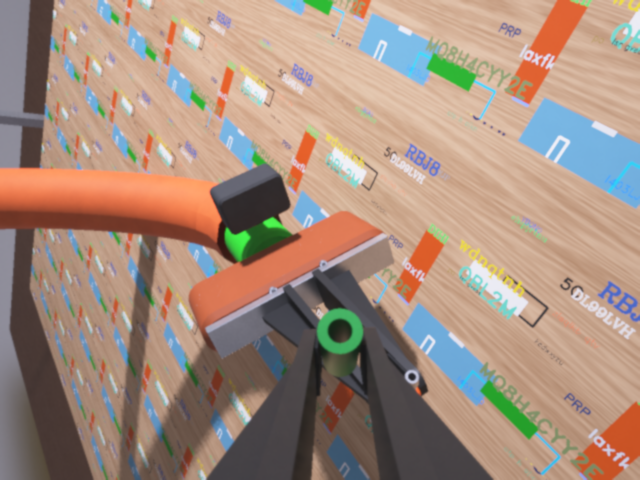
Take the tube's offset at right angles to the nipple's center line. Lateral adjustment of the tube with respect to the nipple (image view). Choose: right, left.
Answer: Right

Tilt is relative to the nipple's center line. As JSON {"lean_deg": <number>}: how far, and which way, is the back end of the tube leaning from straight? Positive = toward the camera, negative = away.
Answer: {"lean_deg": 9}

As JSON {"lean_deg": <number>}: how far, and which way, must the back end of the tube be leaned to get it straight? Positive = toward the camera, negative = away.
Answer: {"lean_deg": -9}

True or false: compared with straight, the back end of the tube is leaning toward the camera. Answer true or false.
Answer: true

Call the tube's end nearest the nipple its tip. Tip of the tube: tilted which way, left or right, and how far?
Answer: 3° to the left
